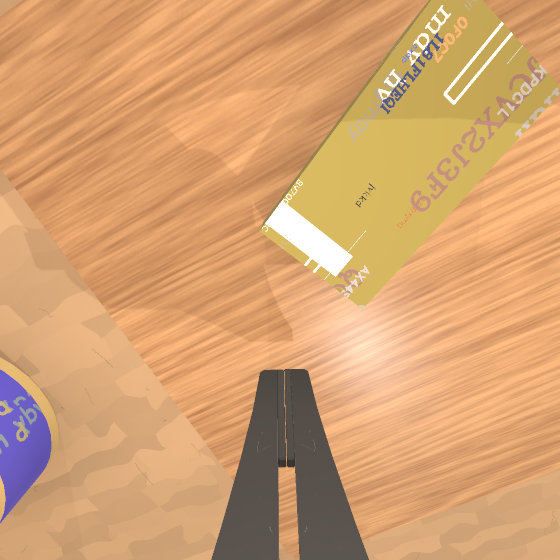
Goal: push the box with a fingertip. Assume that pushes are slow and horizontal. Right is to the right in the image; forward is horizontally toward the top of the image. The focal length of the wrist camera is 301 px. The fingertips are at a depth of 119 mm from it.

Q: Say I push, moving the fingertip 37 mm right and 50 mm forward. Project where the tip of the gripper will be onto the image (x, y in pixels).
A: (390, 248)

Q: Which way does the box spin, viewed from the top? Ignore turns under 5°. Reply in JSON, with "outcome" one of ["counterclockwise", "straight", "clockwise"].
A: {"outcome": "counterclockwise"}

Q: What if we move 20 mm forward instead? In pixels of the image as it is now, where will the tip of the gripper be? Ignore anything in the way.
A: (284, 327)
